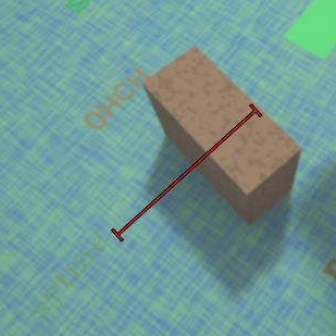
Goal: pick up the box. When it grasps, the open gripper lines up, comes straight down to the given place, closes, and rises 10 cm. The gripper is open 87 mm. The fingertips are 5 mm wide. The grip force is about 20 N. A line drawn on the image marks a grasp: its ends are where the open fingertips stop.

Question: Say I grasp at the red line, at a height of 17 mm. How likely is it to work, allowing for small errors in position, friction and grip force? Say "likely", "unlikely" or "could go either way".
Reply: likely
